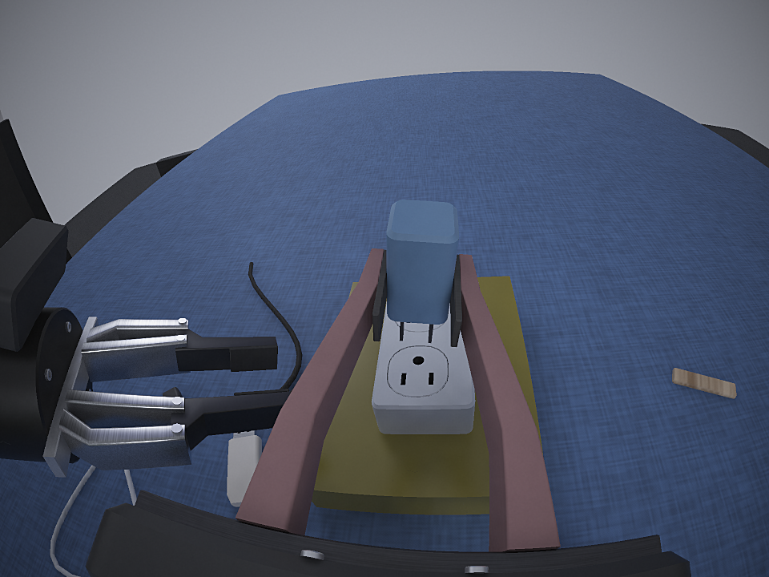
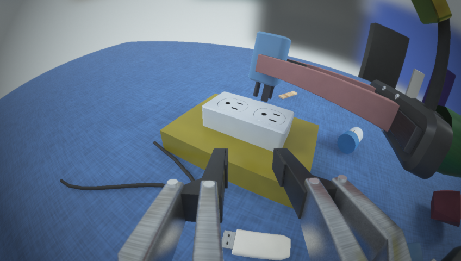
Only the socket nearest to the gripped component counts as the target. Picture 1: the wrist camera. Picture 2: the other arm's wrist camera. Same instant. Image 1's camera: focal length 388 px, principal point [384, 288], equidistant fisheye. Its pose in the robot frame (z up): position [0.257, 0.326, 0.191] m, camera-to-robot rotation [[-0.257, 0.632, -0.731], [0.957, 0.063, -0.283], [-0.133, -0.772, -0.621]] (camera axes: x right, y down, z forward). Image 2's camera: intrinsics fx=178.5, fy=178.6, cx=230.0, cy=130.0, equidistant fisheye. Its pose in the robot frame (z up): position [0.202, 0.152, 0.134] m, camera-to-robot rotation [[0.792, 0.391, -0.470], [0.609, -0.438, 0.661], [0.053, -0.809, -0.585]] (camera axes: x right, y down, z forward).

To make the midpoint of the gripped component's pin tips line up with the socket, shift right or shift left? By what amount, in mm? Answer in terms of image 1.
left, 1.5 mm
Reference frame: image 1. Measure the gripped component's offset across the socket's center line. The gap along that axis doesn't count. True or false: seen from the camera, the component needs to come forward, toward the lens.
True
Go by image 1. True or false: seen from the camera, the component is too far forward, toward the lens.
False
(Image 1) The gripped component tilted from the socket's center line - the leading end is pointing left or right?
left
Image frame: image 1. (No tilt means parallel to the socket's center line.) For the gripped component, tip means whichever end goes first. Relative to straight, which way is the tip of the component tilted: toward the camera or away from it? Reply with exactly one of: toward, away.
away
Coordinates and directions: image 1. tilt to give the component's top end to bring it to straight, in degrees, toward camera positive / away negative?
-3.8°
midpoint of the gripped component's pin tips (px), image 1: [416, 328]
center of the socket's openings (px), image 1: [417, 370]
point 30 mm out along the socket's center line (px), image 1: [412, 324]
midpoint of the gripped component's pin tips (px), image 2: [261, 97]
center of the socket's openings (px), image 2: [269, 116]
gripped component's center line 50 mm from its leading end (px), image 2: [272, 45]
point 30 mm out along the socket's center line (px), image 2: [275, 87]
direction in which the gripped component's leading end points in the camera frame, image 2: [-0.16, 0.85, 0.50]
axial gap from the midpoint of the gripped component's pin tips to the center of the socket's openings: 15.9 mm
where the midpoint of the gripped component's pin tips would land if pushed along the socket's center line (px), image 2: [258, 112]
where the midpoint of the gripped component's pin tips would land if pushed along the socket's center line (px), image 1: [418, 351]
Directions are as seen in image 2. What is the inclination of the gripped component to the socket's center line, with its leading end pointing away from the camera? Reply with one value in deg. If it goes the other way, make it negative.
-6.5
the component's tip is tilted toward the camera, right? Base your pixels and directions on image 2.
yes
